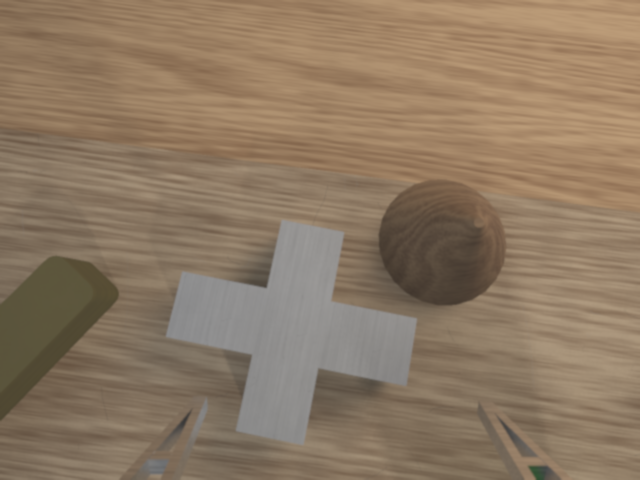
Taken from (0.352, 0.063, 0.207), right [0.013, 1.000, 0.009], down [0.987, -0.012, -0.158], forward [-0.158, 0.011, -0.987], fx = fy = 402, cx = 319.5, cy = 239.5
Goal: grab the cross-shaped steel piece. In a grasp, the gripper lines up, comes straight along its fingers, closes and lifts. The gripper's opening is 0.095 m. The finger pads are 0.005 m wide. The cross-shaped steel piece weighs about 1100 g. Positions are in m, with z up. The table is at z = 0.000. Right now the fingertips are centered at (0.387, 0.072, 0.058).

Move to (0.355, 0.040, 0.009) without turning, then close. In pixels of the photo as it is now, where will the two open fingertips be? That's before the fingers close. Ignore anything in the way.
(169, 309) and (366, 313)

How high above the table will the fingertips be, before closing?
0.009 m

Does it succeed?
No
